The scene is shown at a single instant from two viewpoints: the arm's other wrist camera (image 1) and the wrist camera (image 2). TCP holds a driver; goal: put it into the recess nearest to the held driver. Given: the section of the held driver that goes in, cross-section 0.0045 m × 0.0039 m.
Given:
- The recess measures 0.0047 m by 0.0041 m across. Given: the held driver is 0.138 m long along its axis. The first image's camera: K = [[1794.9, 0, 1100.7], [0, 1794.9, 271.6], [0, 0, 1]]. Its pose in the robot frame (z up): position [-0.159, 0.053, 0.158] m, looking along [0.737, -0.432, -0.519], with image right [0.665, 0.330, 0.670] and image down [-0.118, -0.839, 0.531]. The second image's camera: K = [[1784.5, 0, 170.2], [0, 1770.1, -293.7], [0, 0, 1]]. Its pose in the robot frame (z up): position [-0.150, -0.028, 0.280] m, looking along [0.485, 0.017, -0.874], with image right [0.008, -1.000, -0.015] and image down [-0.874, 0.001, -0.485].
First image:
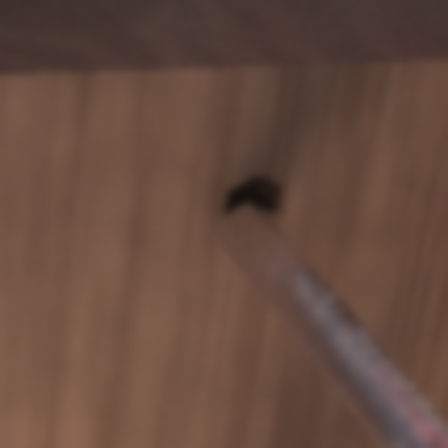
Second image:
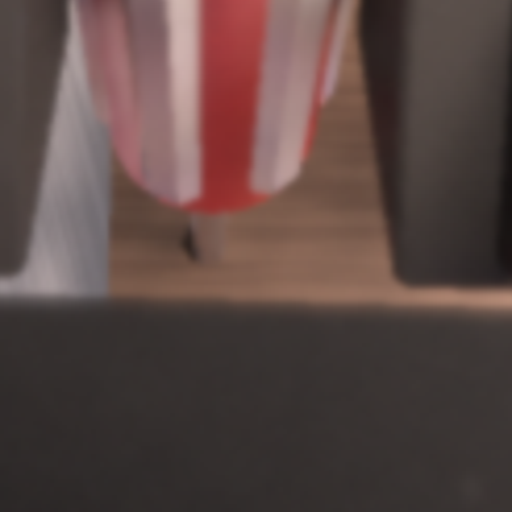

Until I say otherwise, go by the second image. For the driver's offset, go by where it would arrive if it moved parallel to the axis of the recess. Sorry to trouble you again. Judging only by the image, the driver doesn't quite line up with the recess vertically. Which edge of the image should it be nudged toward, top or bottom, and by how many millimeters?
Top, 1.5 mm

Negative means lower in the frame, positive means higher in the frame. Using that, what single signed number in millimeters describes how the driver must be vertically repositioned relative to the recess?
+1.5 mm

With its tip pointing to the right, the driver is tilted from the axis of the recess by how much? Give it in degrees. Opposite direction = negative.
0
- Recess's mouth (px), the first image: (256, 202)
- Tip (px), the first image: (242, 225)
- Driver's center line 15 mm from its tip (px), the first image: (326, 327)
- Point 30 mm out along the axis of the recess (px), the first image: (433, 414)
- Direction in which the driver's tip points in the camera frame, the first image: [-0.67, -0.53, 0.52]
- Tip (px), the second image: (209, 251)
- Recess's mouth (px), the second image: (200, 242)
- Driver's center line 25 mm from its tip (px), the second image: (210, 207)
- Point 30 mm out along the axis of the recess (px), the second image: (200, 187)
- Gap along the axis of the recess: 1.3 mm
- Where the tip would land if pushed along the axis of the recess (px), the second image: (209, 253)
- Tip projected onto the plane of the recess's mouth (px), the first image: (235, 217)

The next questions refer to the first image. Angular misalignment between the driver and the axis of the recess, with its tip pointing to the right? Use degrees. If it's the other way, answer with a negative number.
0
